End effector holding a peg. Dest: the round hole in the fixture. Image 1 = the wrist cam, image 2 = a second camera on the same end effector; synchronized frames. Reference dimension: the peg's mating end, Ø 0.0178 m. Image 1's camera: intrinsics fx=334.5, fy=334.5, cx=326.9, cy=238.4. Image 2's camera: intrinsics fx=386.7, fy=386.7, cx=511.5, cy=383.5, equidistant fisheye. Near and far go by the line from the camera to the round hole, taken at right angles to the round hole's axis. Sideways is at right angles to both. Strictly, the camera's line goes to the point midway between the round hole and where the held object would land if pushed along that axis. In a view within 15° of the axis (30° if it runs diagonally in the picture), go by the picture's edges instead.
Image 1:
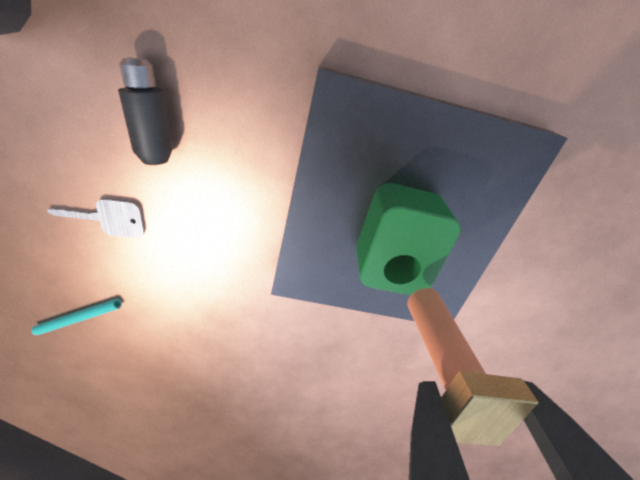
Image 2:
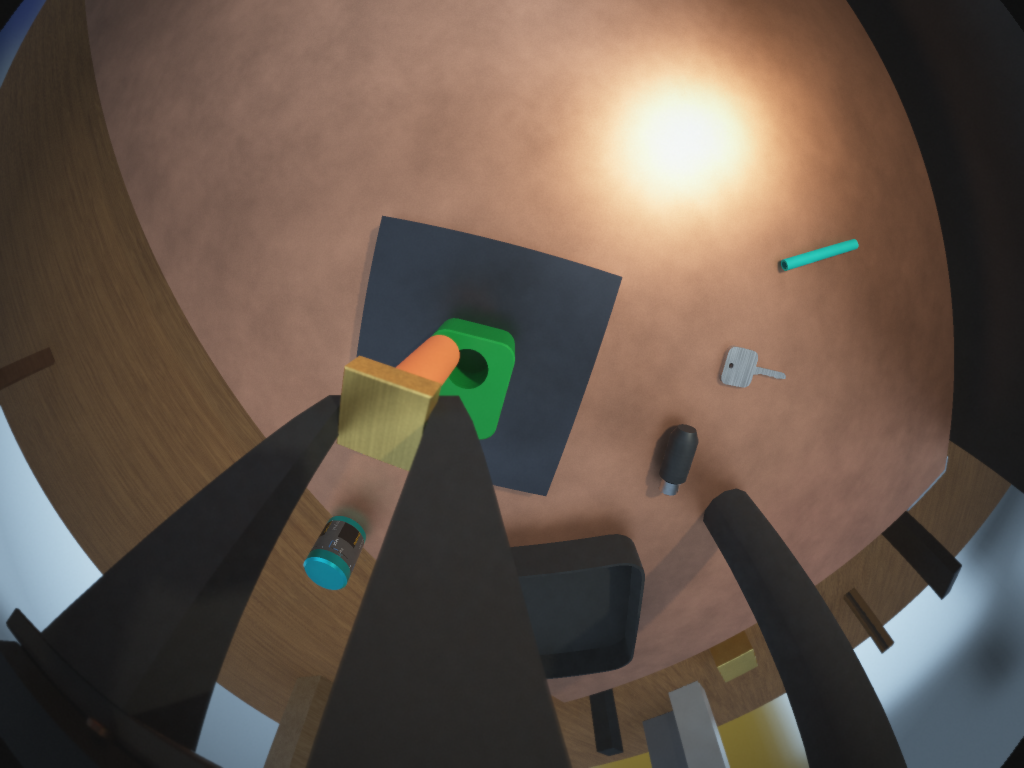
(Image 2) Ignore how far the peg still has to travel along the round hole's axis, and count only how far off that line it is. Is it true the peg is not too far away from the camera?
Yes
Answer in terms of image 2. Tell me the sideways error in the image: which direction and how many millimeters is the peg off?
Left, 14.5 mm
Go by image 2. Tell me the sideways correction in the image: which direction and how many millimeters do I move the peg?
Right, 14.5 mm
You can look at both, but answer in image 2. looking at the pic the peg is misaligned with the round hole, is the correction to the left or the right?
to the right
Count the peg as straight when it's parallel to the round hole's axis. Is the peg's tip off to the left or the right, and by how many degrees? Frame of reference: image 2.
The right, 4°
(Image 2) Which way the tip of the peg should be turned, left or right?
It should be turned to the left.
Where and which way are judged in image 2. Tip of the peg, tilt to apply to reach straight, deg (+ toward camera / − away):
-4°
